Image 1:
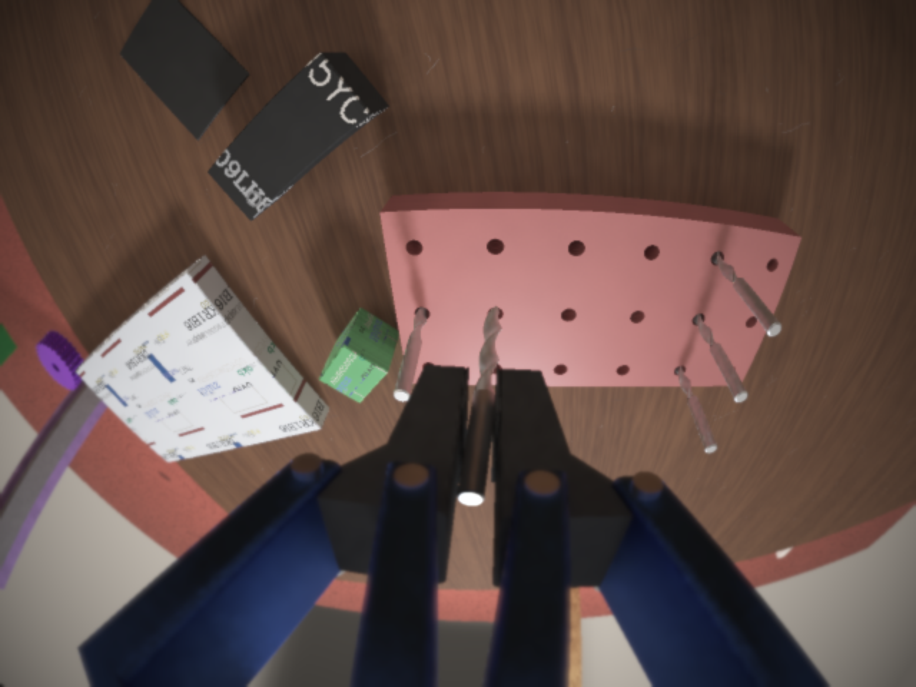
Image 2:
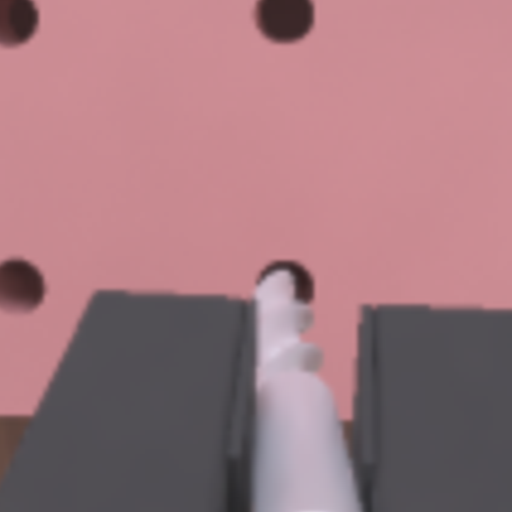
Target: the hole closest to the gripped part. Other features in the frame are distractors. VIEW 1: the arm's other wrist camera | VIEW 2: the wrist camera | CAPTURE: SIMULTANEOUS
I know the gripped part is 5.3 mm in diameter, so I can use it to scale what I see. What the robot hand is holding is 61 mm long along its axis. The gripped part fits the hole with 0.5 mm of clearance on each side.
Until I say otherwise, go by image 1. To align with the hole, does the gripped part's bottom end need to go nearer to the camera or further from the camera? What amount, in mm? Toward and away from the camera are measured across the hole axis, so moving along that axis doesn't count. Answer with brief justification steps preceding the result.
Leading end at [494, 313], hole at [495, 246]
Gap along the axis ≈ 33.5 mm
Pushed straight in, it lands at [494, 260]
Its miss has a component of 14.2 px further from the camera
Scale that way ≈ 2.48 px/mm
Offset = 14.2 / 2.48 = 5.7 mm
Final answer: nearer, 5.7 mm

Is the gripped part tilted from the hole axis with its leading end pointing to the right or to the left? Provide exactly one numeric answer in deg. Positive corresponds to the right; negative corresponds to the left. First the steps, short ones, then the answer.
Leading end at [494, 313]
50 mm back along its center line: [476, 452]
If it were straight, that would be at [491, 453]
The difference has a component of 14.3 px to the left
At about 4.89 px/mm, that's 14.3 / 4.89 = 2.9 mm
Its tail end leans asin(2.9 / 50) = 3° that way, so its leading end points to the right
Final answer: 3
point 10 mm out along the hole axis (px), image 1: [495, 259]
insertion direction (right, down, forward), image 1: [0.10, -0.65, 0.75]
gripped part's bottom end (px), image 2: [278, 300]
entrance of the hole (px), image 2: [285, 289]
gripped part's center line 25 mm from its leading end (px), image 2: [288, 374]
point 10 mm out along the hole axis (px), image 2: [282, 308]
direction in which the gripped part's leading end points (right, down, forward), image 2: [0.04, -0.17, 0.98]
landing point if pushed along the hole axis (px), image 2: [288, 236]

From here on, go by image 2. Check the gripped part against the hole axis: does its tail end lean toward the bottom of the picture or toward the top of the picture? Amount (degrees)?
0°
